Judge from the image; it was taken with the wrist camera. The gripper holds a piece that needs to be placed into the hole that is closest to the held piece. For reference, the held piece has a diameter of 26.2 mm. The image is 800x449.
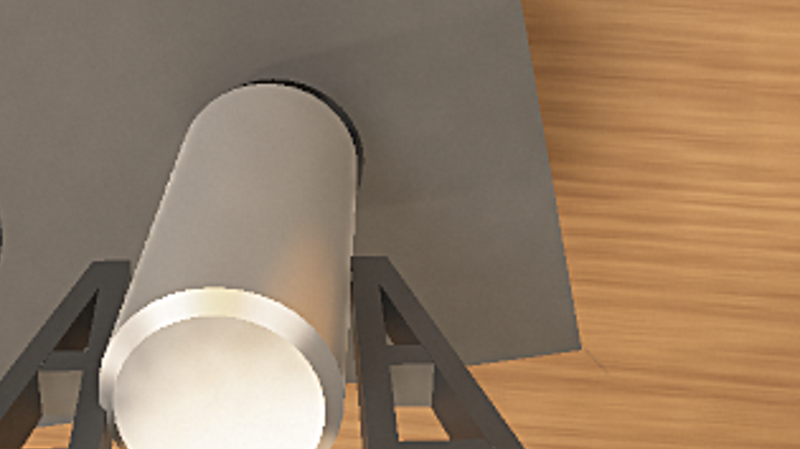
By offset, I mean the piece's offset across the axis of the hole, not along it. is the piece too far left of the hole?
yes

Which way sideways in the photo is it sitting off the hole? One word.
left

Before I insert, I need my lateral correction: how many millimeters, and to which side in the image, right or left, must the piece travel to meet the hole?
1.0 mm, right

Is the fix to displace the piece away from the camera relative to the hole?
Yes

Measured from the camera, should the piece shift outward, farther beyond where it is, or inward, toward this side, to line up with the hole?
Outward
